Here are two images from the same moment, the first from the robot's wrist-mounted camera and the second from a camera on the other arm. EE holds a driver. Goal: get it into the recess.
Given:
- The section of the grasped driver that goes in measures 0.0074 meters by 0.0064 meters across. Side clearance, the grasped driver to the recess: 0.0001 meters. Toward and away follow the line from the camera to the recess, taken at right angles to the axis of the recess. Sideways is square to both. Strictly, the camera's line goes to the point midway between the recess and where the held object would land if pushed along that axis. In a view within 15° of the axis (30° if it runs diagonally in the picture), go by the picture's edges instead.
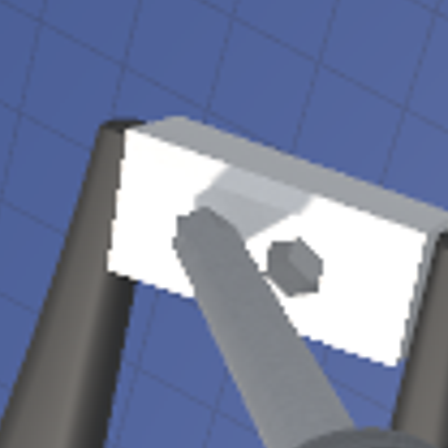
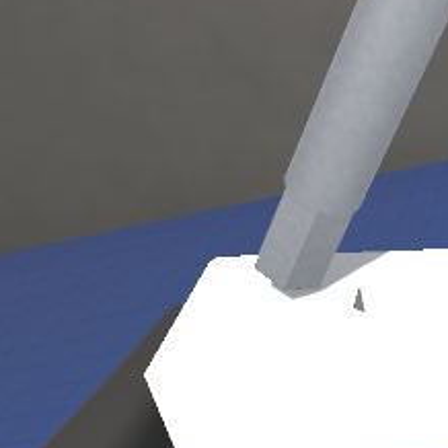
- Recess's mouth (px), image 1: (292, 268)
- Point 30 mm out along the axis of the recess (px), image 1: (185, 329)

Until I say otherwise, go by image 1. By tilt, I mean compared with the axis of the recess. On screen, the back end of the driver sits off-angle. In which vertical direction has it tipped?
Down

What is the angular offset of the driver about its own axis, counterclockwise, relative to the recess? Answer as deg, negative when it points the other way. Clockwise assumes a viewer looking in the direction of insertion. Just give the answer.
5
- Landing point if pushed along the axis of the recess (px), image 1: (210, 232)
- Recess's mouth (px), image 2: (388, 289)

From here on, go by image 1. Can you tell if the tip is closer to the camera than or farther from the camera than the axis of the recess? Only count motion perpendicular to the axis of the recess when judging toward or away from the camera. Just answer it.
Farther

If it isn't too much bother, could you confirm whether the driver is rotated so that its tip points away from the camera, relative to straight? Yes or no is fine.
Yes

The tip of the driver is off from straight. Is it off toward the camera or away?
away
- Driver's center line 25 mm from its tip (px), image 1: (236, 298)
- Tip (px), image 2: (288, 270)
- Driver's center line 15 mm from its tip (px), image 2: (342, 148)
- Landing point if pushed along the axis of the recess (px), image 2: (292, 286)
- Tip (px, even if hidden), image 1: (203, 236)

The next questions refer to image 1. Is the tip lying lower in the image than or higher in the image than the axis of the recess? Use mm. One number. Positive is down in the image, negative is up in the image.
-8

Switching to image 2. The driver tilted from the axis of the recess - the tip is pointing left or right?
Left

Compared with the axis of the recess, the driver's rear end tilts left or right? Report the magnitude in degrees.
29° right
